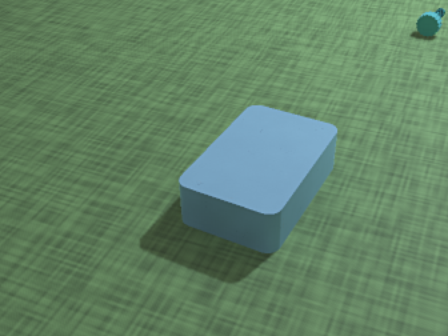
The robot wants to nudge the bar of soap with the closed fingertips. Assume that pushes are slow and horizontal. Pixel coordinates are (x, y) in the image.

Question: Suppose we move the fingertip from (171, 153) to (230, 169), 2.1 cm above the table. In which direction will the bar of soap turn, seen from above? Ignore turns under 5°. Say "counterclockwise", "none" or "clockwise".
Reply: counterclockwise
